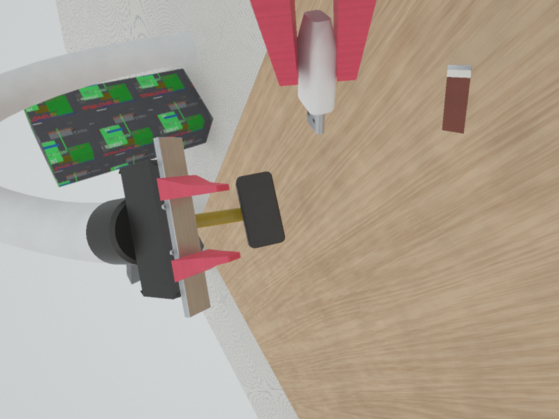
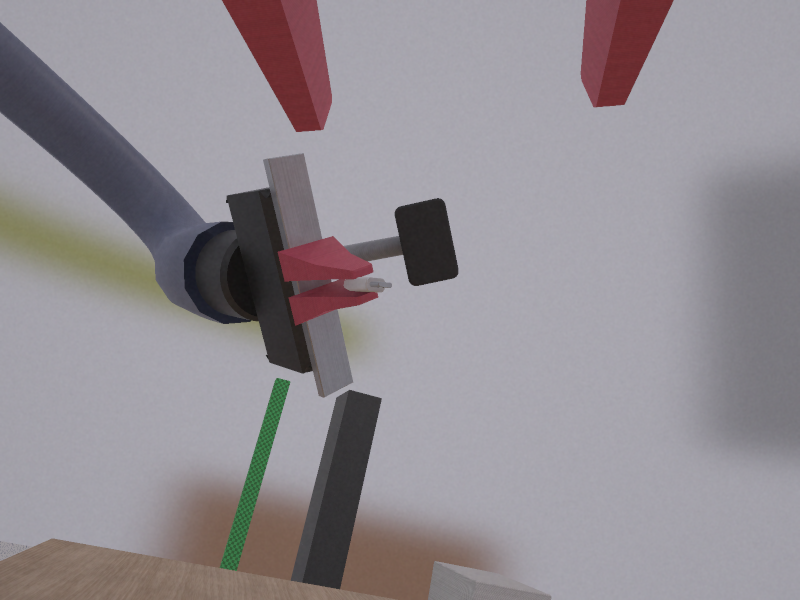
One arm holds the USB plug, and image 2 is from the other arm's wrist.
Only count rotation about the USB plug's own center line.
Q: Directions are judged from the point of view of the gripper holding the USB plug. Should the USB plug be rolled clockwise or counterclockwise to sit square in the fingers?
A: clockwise
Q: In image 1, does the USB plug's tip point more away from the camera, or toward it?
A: away
